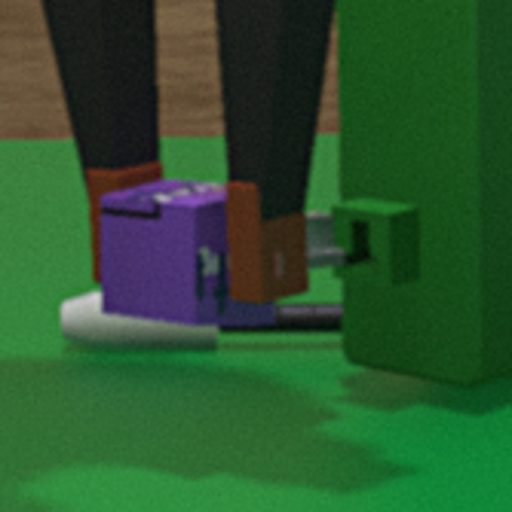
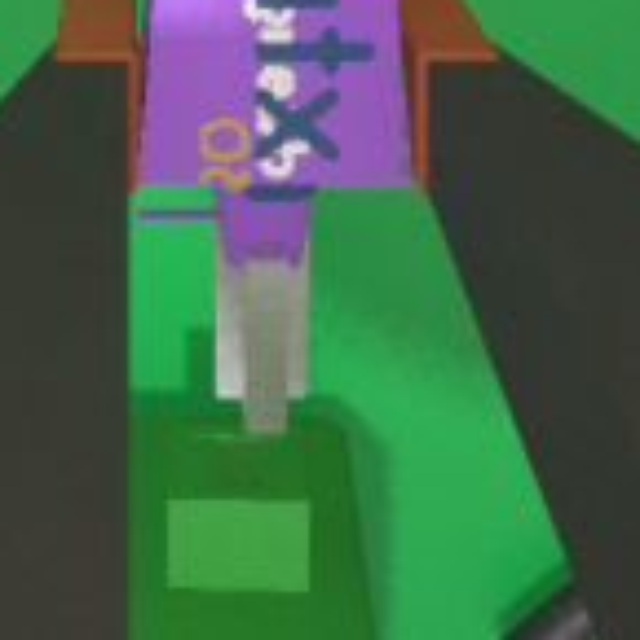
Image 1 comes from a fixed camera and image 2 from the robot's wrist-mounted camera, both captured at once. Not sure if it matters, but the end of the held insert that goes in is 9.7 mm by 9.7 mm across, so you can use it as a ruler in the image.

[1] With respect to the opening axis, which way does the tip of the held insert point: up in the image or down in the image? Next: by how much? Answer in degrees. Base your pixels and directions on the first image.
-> Down, 4°
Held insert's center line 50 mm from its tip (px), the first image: (149, 260)
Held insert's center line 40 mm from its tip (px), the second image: (265, 42)
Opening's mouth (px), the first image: (360, 246)
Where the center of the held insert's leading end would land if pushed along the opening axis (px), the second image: (262, 475)
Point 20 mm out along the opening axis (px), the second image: (236, 275)
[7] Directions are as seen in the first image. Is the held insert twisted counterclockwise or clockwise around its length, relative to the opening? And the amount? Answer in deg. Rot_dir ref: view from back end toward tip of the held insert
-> Counterclockwise, 3°
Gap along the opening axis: 7.3 mm
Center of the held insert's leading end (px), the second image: (262, 407)
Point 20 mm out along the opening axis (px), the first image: (294, 263)
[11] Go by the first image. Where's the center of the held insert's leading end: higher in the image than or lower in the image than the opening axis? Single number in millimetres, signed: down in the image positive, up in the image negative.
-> -3.3
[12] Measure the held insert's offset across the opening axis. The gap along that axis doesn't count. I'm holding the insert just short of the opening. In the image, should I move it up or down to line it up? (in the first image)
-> down
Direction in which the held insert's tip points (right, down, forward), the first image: [0.69, 0.01, 0.72]
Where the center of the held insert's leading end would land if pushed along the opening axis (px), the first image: (349, 231)
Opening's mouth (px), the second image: (236, 461)
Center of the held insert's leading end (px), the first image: (325, 237)
